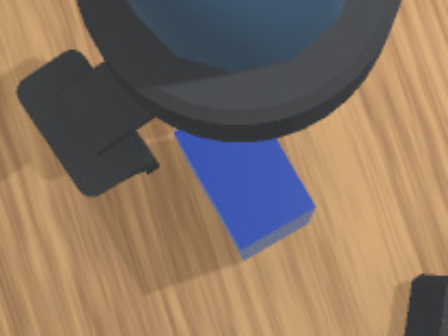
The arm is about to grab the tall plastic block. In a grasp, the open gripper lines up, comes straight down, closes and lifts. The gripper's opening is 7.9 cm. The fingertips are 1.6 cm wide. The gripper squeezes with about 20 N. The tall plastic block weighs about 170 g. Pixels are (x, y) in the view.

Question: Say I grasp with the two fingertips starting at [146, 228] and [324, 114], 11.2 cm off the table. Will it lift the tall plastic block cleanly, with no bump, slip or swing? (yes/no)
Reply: yes
